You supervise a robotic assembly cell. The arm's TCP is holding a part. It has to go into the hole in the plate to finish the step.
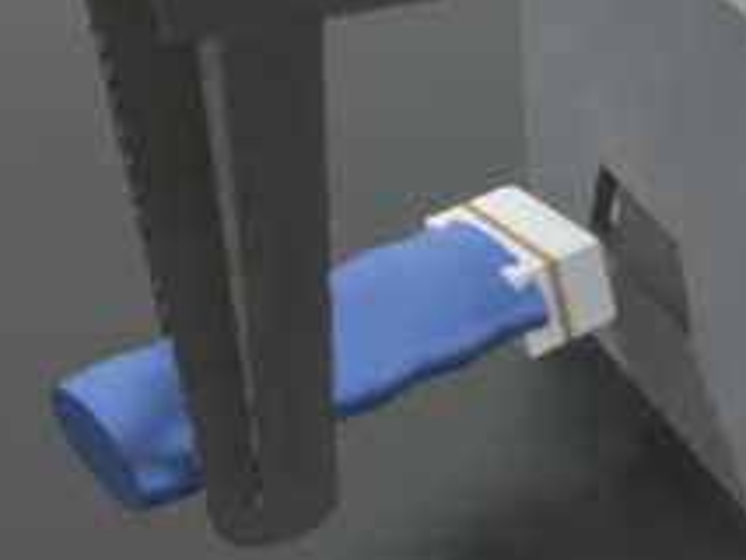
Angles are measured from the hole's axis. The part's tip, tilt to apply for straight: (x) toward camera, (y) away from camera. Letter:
x
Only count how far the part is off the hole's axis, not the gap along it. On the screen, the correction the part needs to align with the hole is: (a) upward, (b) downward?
(b) downward
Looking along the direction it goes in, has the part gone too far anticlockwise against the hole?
Yes
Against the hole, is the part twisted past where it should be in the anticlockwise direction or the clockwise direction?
anticlockwise
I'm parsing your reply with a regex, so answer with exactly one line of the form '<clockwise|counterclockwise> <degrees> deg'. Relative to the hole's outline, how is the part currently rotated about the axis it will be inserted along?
counterclockwise 4 deg
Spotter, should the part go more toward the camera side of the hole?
Yes
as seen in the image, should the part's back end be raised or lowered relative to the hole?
it should be raised.
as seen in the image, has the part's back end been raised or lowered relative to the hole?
it's been lowered.
